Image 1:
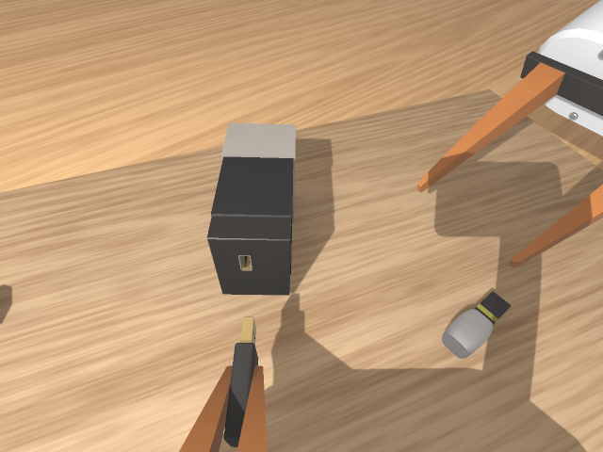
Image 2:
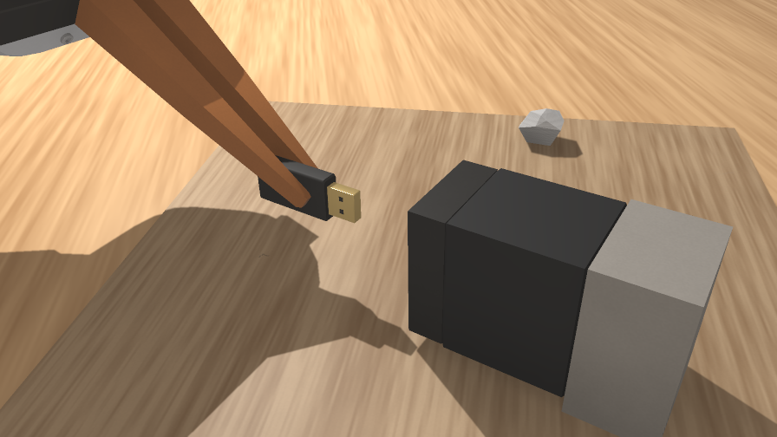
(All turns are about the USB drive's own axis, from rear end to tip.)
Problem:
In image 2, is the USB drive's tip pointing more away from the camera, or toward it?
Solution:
toward
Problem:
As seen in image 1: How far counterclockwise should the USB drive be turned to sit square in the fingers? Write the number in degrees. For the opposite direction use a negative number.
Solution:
0
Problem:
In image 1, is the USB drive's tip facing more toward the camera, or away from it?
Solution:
away
